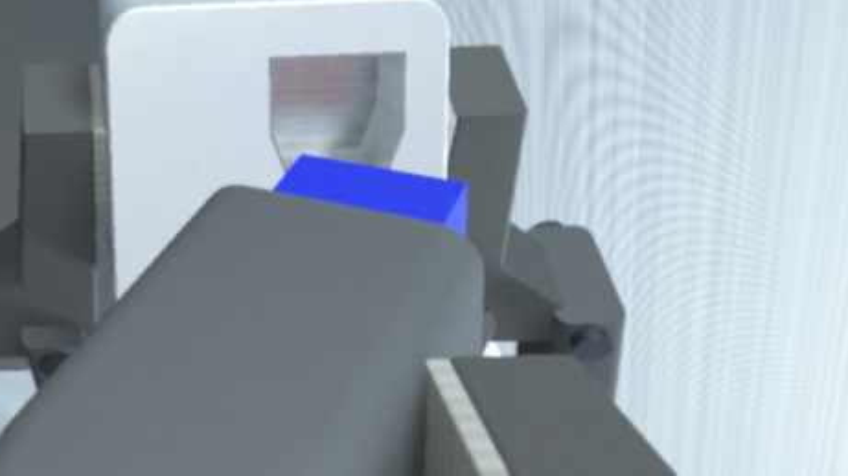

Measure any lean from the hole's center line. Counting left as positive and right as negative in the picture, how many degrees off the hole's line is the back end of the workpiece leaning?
30°
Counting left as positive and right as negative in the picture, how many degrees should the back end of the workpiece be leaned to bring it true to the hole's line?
-30°
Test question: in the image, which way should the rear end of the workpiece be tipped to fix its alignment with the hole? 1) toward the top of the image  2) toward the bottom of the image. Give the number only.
1
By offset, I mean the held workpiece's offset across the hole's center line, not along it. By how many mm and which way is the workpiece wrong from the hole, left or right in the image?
3.3 mm left
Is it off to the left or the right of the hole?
left
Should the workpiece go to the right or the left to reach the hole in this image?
The right
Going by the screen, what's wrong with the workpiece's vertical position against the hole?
It's high
